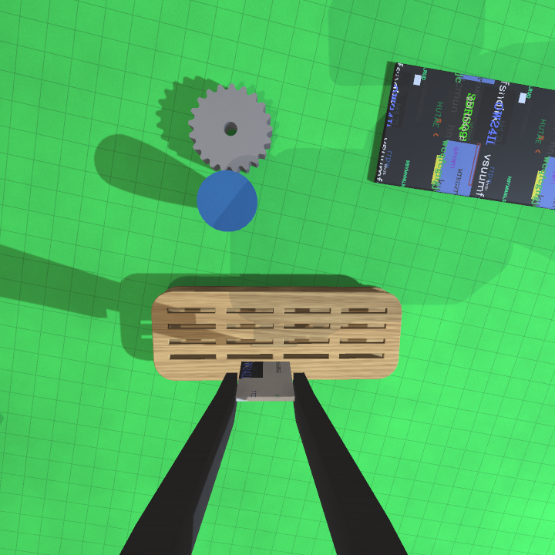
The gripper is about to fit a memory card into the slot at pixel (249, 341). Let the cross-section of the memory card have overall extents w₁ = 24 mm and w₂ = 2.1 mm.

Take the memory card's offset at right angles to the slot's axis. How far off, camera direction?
6.4 mm too far from the camera.
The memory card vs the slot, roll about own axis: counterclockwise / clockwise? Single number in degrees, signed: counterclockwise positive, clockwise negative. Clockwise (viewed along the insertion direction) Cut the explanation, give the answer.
0.0
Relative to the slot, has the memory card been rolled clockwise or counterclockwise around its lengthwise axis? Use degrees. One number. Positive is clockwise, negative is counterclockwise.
0.0
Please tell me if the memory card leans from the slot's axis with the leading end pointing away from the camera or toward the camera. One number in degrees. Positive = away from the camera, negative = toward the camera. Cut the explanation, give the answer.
-2.7
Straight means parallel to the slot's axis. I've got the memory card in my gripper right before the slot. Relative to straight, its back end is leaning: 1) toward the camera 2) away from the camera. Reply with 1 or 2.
2
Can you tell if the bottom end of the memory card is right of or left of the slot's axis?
right
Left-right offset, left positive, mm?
-8.6 mm
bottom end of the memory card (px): (265, 363)
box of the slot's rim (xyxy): [226, 339, 272, 344]
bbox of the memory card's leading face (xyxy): [241, 361, 289, 365]
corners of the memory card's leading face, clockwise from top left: (241, 361), (289, 361), (289, 365), (241, 365)
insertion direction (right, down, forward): [-0.04, -0.16, 0.99]
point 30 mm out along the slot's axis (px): (247, 365)
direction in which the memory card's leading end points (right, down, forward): [-0.03, -0.20, 0.98]
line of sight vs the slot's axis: 20.0 degrees
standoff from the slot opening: 12.8 mm
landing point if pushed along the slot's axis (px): (265, 353)
